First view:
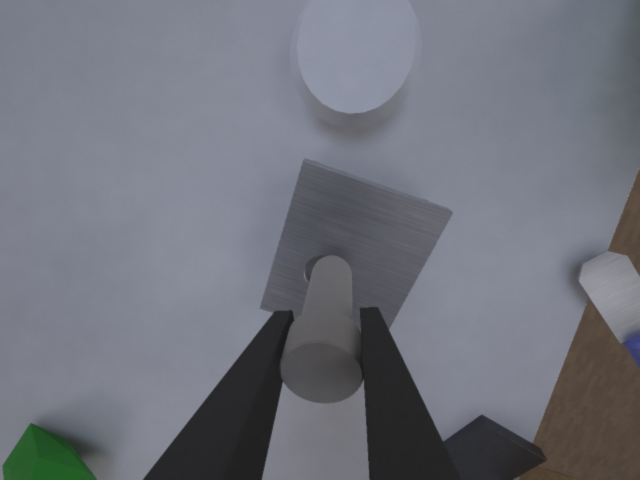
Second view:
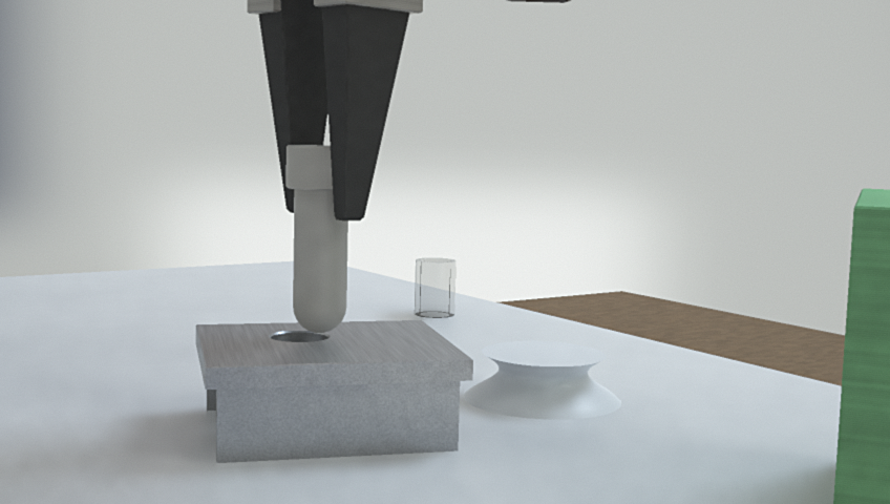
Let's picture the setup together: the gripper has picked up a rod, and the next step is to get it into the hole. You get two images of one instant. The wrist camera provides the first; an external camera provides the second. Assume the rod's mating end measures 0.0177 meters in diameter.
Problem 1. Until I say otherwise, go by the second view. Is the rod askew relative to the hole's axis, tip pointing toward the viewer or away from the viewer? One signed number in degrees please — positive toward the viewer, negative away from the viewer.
0

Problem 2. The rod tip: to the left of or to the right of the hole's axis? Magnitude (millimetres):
Right, 6.5 mm

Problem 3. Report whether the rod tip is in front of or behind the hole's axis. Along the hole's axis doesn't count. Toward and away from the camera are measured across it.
In front

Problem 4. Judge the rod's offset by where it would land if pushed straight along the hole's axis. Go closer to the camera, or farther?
Farther.

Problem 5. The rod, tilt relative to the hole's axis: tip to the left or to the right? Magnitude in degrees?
0 deg

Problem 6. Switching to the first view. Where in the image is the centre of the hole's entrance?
(324, 273)

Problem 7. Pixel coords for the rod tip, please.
(332, 266)

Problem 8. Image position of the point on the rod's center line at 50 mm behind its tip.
(324, 344)

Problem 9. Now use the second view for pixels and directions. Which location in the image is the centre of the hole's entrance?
(299, 336)

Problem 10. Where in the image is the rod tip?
(319, 332)

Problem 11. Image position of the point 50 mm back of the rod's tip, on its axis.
(321, 180)

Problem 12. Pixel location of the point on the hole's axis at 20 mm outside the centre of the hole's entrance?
(300, 276)

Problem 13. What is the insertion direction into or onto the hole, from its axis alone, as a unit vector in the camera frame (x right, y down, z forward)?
[-0.03, 0.99, 0.12]

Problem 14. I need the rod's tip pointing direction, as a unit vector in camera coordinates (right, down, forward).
[-0.03, 0.99, 0.11]

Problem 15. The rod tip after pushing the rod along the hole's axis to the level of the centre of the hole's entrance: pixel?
(319, 337)

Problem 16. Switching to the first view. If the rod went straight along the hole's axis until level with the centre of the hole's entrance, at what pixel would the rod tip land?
(332, 264)

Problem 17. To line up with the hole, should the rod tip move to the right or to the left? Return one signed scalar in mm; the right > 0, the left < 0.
-3.6

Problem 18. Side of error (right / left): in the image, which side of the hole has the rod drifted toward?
Right
